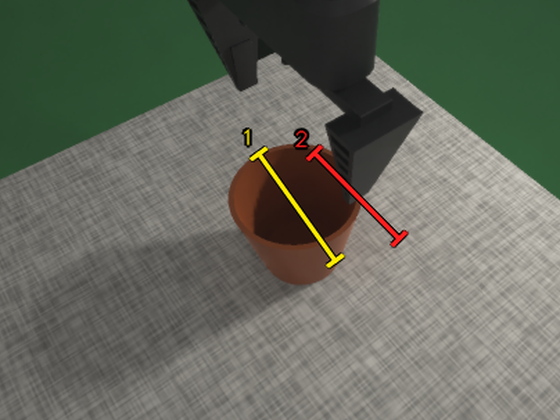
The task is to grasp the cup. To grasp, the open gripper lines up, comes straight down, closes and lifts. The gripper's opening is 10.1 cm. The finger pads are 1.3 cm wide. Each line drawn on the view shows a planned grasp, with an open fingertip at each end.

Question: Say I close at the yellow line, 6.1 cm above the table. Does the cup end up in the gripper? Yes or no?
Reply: Yes
